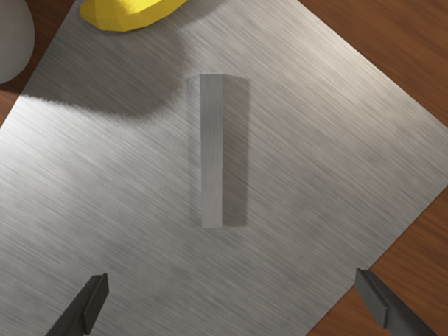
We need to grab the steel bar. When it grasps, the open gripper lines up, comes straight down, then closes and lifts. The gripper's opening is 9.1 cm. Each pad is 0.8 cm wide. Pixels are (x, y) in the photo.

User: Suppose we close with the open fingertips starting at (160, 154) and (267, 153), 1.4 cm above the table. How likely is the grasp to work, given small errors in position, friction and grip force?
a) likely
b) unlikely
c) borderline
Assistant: a
